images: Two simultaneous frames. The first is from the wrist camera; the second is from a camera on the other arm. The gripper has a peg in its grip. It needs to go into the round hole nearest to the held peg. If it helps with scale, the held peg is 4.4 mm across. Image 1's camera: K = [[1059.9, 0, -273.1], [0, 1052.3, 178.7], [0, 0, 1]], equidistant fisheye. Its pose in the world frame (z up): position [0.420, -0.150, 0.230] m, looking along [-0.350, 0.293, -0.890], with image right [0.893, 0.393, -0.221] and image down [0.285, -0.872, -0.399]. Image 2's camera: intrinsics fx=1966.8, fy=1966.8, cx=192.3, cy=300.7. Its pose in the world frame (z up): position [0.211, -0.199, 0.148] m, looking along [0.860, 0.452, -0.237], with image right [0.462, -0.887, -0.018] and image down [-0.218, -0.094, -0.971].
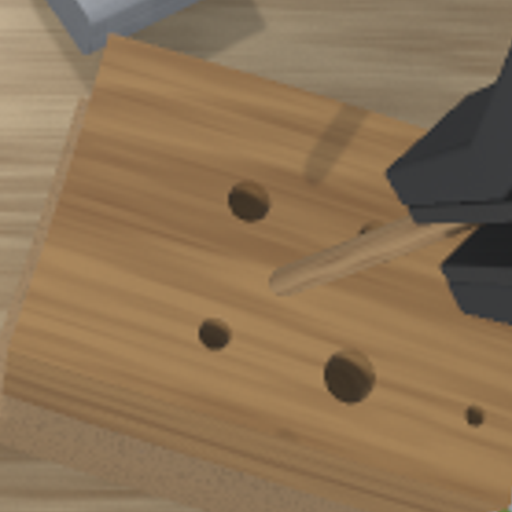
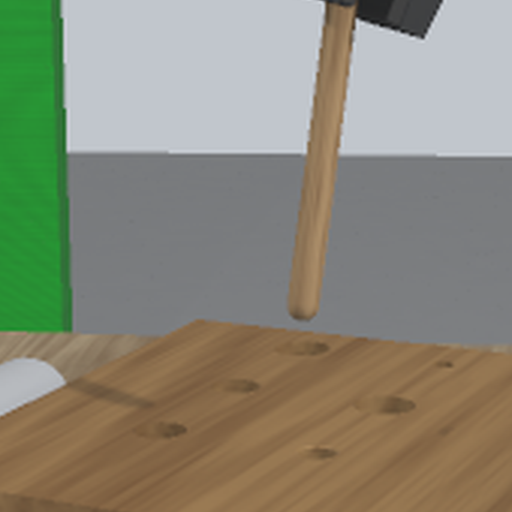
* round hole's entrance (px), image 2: [316, 452]
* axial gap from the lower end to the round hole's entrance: 17 mm
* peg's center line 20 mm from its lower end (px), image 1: [357, 254]
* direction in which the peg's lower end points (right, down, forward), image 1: [-0.10, 0.29, 0.95]
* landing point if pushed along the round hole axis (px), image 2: [301, 438]
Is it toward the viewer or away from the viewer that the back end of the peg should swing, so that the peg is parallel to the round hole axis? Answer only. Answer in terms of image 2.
toward
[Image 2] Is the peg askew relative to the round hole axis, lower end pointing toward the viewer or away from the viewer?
toward
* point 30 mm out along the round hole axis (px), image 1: [260, 274]
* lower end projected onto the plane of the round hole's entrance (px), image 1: [249, 316]
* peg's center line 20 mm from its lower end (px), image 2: [319, 175]
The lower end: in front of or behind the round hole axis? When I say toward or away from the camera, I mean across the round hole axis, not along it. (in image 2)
behind
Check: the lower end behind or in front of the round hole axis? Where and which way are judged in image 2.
behind
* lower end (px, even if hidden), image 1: [275, 285]
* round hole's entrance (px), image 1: [215, 333]
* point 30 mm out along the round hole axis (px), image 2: [316, 234]
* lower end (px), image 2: [301, 320]
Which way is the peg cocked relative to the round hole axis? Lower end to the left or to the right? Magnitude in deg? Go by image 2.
8 deg left
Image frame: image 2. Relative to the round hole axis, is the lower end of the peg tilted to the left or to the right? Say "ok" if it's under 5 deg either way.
left
